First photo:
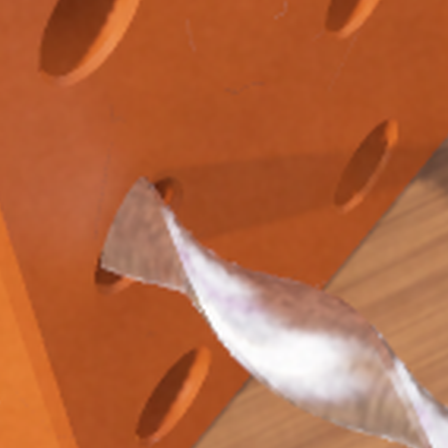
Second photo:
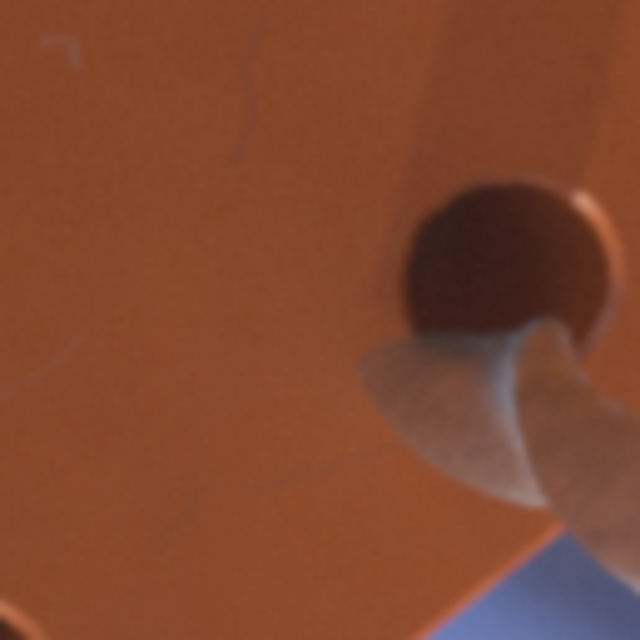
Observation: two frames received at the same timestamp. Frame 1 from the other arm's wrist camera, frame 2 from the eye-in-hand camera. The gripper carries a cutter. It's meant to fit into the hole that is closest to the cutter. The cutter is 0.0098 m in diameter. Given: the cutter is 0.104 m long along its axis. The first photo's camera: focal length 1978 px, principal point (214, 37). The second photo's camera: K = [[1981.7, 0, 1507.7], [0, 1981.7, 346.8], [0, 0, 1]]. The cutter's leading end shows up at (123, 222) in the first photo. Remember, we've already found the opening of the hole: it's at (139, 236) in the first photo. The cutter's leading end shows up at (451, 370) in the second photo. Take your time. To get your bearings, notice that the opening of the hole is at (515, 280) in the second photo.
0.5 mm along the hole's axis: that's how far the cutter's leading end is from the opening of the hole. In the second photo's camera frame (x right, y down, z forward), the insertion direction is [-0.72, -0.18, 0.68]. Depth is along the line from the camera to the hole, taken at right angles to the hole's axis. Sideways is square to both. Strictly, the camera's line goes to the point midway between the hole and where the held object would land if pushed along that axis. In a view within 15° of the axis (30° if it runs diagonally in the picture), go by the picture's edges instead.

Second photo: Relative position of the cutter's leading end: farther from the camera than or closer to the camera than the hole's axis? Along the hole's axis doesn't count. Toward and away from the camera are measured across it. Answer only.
closer
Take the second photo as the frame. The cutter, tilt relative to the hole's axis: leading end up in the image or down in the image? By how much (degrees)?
0°
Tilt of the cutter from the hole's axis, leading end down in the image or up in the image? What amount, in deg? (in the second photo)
0°
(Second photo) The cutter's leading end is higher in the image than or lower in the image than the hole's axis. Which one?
lower
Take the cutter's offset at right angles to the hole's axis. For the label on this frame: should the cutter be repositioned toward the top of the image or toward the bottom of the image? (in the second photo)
Top
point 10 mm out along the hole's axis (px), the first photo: (225, 294)
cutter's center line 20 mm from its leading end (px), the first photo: (305, 344)
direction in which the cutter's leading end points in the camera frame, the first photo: [-0.79, -0.48, 0.40]
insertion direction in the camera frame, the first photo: [-0.78, -0.48, 0.40]
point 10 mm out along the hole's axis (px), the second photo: (585, 308)
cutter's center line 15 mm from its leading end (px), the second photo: (555, 423)
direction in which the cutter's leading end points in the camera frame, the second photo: [-0.72, -0.17, 0.68]
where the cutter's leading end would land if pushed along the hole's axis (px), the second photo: (448, 369)
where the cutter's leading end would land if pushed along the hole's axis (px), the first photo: (119, 219)
